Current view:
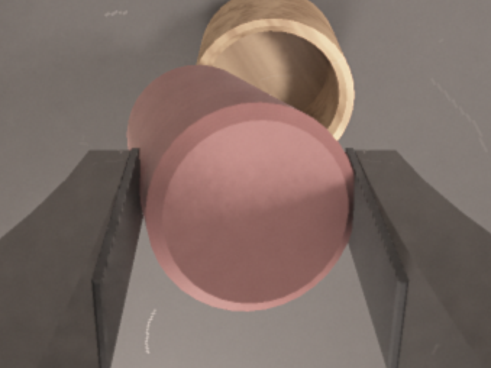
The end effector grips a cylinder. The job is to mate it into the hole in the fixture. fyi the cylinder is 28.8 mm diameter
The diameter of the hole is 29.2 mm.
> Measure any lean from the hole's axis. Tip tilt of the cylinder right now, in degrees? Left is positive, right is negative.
+12°
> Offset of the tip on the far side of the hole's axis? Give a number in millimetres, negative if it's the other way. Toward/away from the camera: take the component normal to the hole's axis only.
+6.0
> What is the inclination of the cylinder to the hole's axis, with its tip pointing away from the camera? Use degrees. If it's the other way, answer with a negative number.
+13
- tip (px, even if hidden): (195, 132)
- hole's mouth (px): (271, 98)
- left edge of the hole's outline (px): (204, 94)
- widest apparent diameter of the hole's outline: 136 px
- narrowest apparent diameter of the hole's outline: 127 px
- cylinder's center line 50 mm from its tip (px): (248, 201)
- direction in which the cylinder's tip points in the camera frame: [-0.19, -0.17, 0.97]
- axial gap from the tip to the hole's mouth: 6.7 mm
